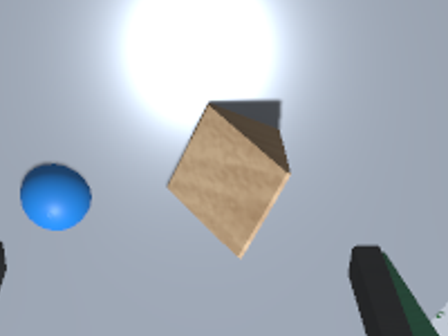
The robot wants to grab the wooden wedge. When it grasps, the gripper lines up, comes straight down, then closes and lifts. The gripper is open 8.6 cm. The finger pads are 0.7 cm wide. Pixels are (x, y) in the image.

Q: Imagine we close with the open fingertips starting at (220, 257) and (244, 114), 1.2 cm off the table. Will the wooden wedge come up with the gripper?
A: Yes
